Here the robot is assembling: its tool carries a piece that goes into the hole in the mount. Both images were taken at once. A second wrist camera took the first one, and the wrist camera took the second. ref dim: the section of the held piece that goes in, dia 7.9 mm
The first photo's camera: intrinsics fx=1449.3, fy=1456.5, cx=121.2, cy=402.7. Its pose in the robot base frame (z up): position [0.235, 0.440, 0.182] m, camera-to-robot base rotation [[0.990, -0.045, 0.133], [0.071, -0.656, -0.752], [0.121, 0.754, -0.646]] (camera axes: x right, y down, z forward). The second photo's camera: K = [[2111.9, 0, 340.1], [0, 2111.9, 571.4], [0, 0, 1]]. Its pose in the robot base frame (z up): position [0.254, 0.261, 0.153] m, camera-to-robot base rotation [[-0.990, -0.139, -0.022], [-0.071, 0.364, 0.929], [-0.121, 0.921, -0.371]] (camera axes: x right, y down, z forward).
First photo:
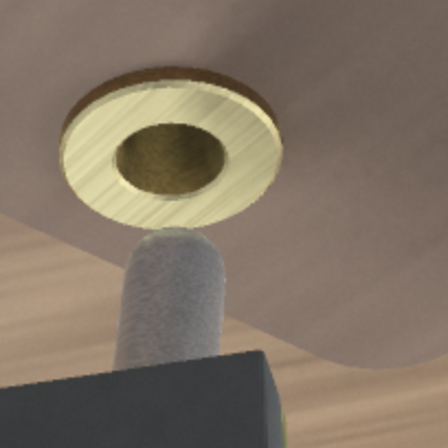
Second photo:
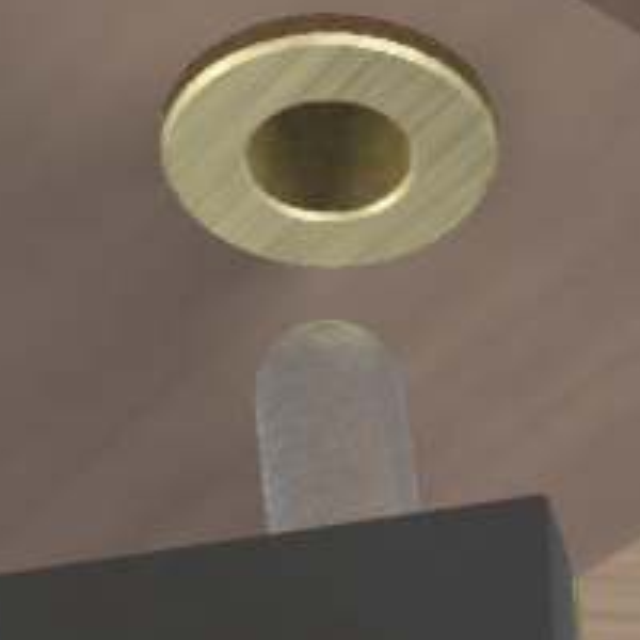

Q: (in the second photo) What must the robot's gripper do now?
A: Tilt the piece's back end 6° left, pivoting on its tip. Shift the piece 0.0028 m towards the camera. Then slide it straight in.

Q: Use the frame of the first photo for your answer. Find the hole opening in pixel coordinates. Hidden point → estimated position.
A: (170, 163)

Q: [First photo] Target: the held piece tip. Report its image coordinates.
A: (179, 237)

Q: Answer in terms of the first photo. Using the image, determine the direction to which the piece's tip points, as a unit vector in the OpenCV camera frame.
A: [0.11, -0.86, 0.50]

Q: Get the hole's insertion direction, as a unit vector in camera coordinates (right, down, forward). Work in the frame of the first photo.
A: [0.00, -0.85, 0.52]

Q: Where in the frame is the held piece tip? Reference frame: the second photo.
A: (321, 338)

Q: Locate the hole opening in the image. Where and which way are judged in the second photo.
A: (329, 163)

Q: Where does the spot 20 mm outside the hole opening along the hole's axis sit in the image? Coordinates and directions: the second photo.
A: (328, 461)

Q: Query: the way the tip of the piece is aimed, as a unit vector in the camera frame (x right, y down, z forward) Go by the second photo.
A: [-0.11, -0.84, 0.53]

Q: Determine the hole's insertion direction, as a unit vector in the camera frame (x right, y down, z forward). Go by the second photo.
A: [0.00, -0.85, 0.52]

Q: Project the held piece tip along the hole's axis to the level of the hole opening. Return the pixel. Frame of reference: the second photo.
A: (321, 197)

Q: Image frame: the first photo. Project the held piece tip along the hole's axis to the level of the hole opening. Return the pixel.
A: (176, 140)

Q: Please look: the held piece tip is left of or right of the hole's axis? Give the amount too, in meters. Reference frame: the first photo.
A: 0.0006 m right

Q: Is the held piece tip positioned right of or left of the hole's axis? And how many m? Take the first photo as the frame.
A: 0.0006 m right
